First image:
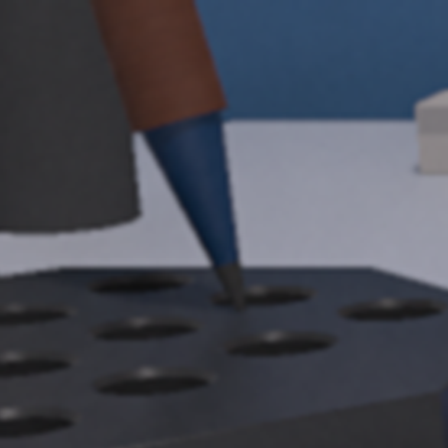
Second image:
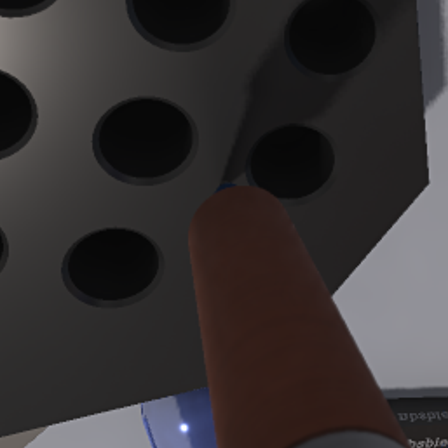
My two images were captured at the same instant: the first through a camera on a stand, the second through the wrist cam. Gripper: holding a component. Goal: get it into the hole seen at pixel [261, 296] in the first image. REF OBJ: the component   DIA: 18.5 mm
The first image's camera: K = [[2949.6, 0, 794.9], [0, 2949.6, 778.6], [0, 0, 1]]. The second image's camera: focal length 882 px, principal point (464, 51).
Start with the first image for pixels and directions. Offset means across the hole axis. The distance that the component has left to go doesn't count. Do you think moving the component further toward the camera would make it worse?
Yes
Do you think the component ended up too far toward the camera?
Yes
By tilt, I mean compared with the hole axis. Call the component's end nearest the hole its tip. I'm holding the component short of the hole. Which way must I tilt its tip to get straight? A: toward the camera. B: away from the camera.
B
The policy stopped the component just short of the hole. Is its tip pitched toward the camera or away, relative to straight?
Its tip is pitched toward the camera.
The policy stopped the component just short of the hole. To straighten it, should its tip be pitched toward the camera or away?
Its tip should be pitched away from the camera.
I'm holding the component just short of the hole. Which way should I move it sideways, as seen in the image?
Right.
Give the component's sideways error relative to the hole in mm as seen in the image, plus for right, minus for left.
-4.1 mm
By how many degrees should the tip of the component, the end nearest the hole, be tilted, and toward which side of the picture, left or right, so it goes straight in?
12° to the left
